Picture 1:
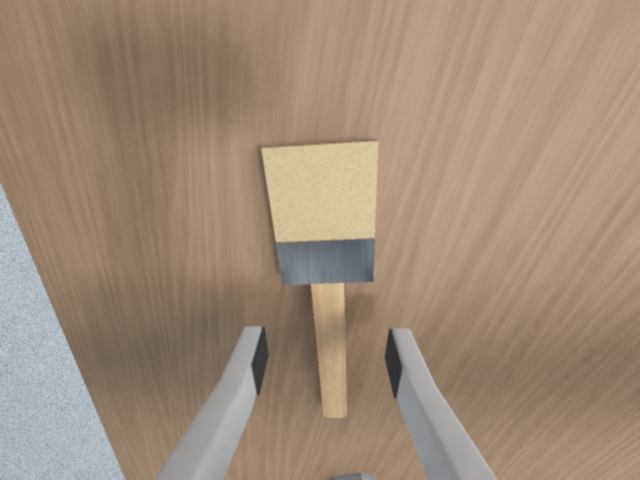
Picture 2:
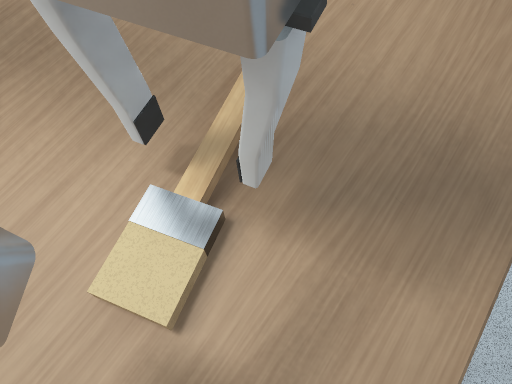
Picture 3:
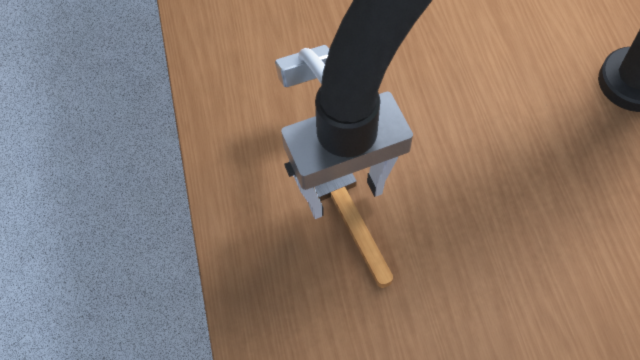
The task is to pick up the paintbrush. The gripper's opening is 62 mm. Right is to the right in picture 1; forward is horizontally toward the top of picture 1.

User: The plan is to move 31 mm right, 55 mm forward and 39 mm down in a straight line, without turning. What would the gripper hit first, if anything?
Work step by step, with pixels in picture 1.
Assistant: Path of the gripper's tip: (326, 342) to (383, 216)
Height above the table: 31 mm to -7 mm
After 36 mm, a finger hits the paintbrush at (295, 263).
Answer: The paintbrush
